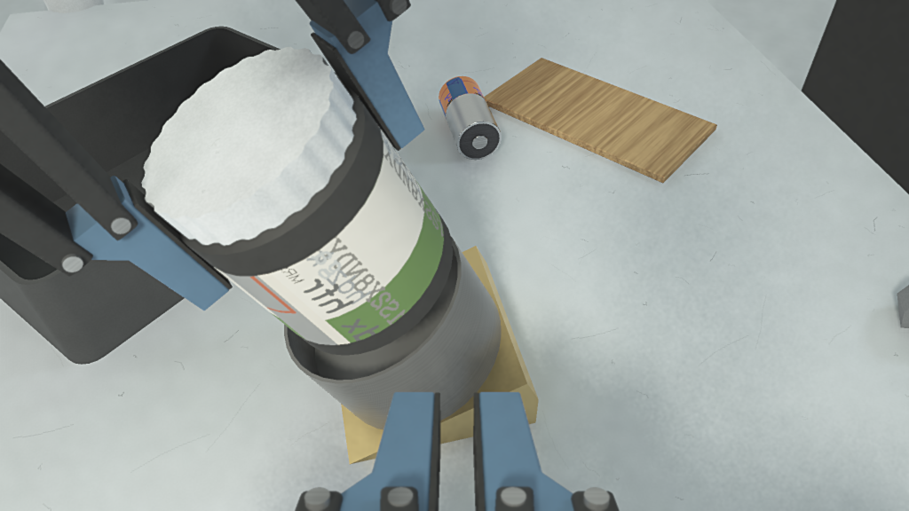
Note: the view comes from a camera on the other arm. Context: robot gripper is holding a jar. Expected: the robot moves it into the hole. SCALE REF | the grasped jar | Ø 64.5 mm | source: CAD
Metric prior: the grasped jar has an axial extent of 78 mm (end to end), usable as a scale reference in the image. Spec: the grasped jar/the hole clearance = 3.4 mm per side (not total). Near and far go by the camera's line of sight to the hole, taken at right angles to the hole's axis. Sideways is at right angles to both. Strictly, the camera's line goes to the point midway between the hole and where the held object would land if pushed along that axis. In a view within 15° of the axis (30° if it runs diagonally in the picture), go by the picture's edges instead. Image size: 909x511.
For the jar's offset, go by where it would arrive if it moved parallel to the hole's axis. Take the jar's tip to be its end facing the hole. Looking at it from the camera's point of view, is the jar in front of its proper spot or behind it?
front
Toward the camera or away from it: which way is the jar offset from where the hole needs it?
Toward
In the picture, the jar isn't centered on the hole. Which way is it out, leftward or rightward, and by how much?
Rightward, 5 mm
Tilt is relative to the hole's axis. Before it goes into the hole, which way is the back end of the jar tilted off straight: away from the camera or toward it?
The back end is tilted 2.8° toward the camera.
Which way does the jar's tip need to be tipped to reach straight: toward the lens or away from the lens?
Toward the lens, by 2.8°.
